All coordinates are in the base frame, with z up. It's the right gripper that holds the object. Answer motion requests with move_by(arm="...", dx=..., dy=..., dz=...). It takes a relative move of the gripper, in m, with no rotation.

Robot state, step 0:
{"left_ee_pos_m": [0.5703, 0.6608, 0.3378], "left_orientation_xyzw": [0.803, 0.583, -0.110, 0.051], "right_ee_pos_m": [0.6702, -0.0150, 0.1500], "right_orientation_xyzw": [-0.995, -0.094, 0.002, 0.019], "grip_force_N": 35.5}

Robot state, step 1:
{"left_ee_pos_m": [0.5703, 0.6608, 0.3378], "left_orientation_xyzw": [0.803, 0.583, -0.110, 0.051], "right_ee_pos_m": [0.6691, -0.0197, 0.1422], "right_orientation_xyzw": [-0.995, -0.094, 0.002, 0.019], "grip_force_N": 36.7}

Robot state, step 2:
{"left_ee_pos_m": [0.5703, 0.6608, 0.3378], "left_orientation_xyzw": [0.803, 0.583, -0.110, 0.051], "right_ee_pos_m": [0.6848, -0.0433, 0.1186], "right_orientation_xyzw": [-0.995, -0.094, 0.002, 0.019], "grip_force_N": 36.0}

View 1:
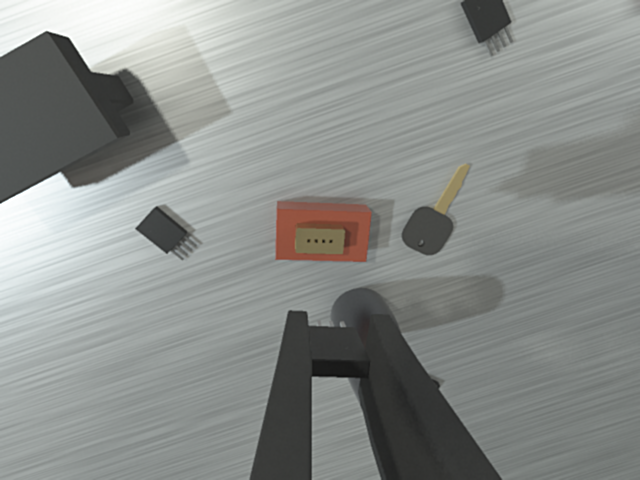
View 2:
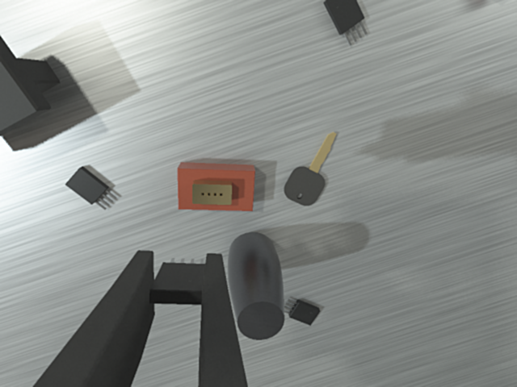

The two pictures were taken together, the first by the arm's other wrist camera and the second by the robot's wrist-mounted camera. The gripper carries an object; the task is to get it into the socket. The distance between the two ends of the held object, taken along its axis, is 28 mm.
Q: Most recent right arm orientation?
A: [-0.995, -0.094, 0.002, 0.019]

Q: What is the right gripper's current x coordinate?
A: 0.6848

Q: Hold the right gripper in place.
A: move_by(arm="right", dx=0.0000, dy=0.0000, dz=0.0000)
